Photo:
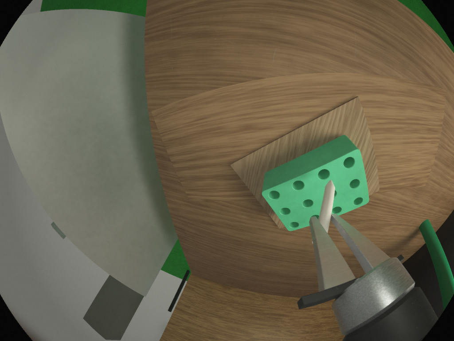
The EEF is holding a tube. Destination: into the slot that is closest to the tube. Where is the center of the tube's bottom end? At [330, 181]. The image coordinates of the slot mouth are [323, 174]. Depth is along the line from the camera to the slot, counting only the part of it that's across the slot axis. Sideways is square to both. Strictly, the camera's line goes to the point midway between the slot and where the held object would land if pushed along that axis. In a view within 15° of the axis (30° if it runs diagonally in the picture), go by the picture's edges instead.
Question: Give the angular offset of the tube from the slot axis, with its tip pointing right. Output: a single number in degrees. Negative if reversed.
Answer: 20
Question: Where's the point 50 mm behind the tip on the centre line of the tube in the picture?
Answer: [325, 214]
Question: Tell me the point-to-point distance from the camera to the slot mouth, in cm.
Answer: 22.7 cm
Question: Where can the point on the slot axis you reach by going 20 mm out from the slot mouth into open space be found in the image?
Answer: [326, 183]
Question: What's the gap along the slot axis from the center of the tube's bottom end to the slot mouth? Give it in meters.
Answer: 0.019 m
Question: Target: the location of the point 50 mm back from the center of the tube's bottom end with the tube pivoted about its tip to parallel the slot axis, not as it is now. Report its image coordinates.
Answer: [340, 210]
